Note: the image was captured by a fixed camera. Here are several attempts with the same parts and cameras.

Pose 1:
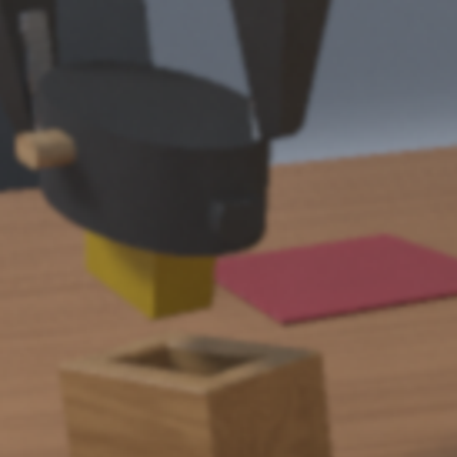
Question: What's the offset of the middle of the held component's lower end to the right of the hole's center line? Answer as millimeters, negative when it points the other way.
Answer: -6
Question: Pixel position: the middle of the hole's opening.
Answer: (187, 358)
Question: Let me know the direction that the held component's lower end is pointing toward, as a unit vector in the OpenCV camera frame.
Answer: [-0.07, 0.91, 0.41]

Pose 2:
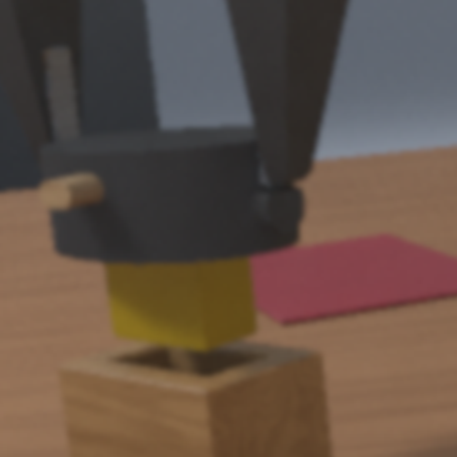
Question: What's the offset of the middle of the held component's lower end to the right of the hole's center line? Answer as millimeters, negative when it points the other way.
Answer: 0
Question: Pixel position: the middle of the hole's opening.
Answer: (187, 358)
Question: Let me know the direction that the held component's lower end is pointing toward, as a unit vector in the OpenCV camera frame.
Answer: [0.10, 0.97, 0.21]

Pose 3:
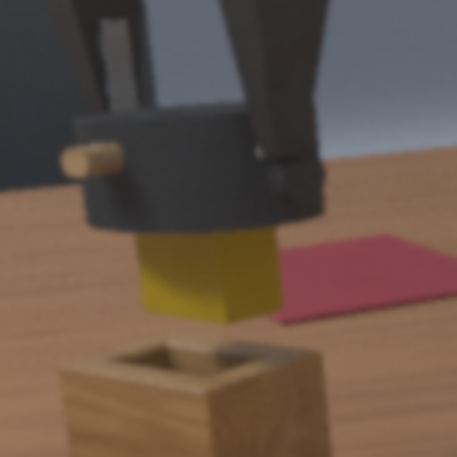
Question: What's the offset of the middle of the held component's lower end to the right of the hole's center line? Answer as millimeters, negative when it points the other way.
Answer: 6
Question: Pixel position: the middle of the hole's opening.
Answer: (187, 358)
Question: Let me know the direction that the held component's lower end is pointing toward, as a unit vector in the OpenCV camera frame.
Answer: [0.10, 0.98, 0.19]

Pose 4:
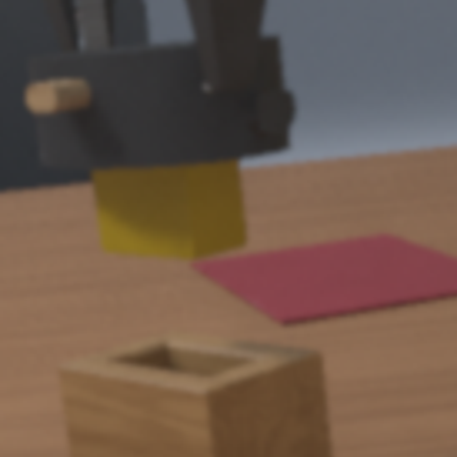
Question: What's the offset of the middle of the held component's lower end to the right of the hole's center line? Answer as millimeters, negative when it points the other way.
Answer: 0
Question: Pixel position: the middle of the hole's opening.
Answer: (187, 358)
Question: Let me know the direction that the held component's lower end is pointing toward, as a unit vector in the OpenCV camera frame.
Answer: [0.10, 0.97, 0.21]

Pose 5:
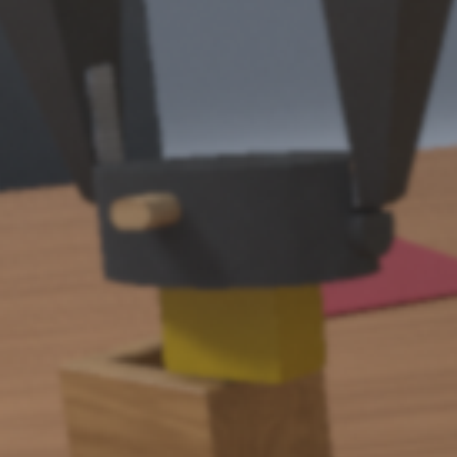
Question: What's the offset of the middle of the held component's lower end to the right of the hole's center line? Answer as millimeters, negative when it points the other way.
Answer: 11
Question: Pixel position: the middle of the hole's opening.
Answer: (187, 358)
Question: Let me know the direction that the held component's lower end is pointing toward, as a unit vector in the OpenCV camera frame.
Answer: [0.07, 0.98, 0.16]

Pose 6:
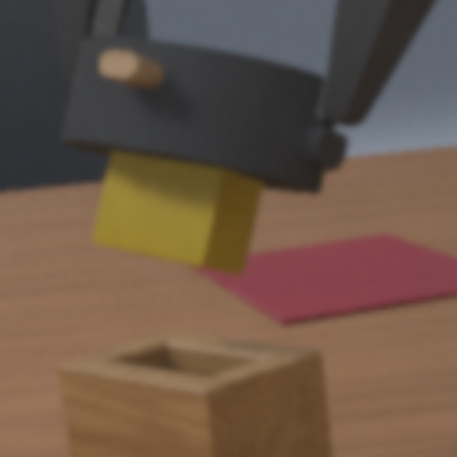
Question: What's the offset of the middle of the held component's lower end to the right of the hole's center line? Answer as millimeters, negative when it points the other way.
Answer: -2
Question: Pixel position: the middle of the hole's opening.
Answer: (187, 358)
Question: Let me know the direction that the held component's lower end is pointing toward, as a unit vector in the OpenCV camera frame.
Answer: [-0.22, 0.98, 0.00]

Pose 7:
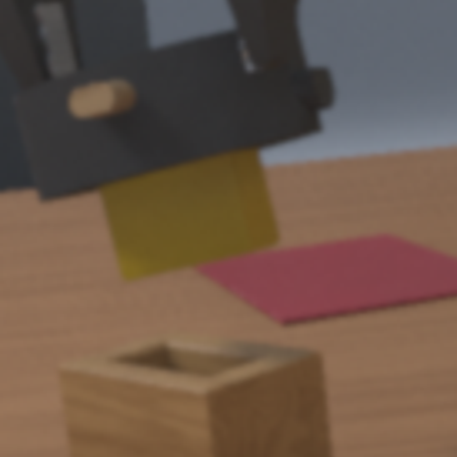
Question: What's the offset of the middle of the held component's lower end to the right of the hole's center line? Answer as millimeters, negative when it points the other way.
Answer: 5
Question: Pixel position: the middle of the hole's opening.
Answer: (187, 358)
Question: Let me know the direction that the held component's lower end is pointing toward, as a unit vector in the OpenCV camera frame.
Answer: [0.24, 0.97, 0.07]

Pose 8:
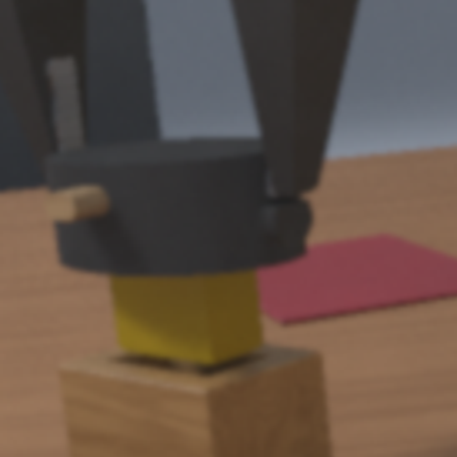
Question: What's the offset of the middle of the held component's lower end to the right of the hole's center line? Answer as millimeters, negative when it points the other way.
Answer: 1
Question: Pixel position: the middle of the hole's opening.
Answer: (187, 358)
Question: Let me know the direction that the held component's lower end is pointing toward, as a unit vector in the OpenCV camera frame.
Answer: [0.10, 0.97, 0.21]
